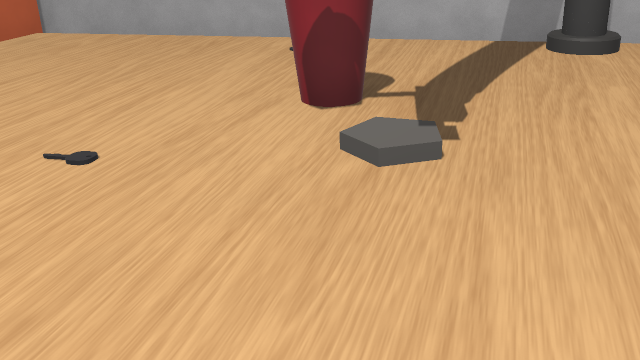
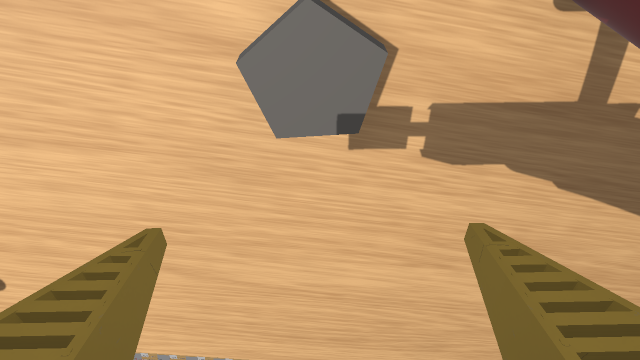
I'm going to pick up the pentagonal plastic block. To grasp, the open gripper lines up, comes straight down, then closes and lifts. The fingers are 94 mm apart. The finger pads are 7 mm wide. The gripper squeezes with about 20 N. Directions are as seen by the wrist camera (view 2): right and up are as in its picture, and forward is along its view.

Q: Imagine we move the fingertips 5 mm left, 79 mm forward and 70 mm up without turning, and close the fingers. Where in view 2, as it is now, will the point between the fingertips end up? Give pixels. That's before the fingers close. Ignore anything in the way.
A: (308, 79)

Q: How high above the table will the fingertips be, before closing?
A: 17 mm

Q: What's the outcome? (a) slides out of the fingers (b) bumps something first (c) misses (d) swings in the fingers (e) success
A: c

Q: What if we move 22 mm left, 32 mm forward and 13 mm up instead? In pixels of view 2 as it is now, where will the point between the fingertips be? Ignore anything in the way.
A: (262, 190)

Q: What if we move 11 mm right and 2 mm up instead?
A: (351, 228)

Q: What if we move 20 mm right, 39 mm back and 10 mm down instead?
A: (410, 310)
